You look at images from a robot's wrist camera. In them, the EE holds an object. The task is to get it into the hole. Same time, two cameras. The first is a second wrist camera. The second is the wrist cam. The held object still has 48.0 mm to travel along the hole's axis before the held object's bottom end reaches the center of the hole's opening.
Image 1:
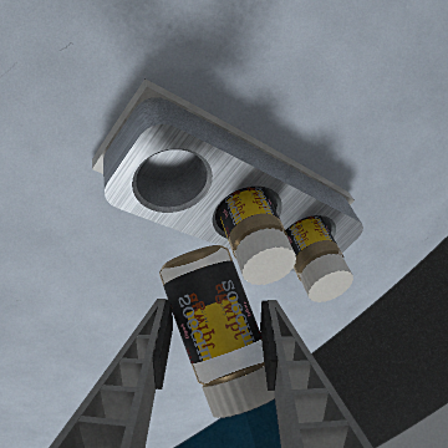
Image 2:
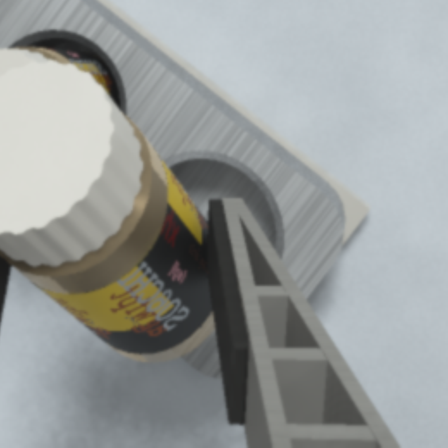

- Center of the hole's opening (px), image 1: [172, 182]
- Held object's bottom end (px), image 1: [192, 256]
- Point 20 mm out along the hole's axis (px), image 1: [180, 211]
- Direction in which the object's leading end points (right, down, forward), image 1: [-0.34, -0.88, 0.32]
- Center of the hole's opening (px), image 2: [202, 232]
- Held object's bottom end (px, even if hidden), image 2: [161, 285]
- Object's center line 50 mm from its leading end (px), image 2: [51, 170]
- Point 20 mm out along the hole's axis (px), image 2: [187, 247]
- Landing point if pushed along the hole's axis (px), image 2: [203, 241]
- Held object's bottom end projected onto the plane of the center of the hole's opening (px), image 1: [172, 179]

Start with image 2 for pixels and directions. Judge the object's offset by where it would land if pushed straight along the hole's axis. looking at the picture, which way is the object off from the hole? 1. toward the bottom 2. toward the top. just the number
1

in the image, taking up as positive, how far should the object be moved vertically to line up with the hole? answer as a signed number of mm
+2.0 mm

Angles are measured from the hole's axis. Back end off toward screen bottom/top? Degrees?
Toward screen top, 29°

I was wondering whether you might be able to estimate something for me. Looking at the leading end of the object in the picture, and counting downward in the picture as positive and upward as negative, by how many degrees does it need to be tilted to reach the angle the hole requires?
-29°

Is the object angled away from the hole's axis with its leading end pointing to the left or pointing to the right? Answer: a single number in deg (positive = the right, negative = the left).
+8
